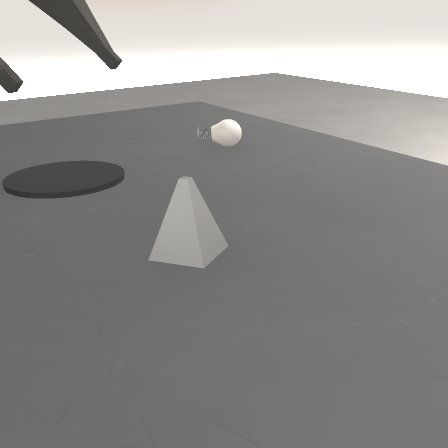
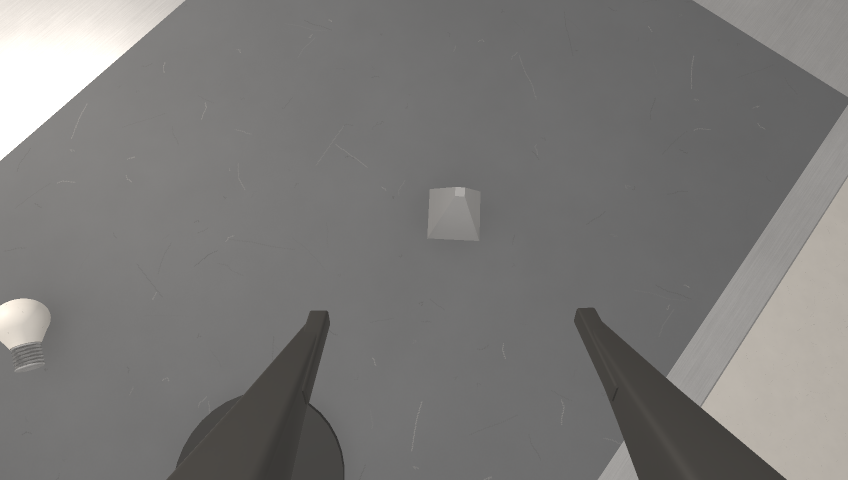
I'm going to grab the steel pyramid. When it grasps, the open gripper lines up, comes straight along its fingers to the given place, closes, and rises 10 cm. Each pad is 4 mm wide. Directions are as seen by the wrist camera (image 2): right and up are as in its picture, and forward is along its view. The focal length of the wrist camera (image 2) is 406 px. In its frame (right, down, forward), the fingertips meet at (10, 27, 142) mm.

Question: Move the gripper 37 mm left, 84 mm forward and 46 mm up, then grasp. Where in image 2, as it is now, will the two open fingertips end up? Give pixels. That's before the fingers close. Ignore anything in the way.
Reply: (297, 205) and (451, 203)

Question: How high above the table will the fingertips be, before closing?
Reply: 16 mm

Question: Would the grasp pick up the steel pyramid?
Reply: No
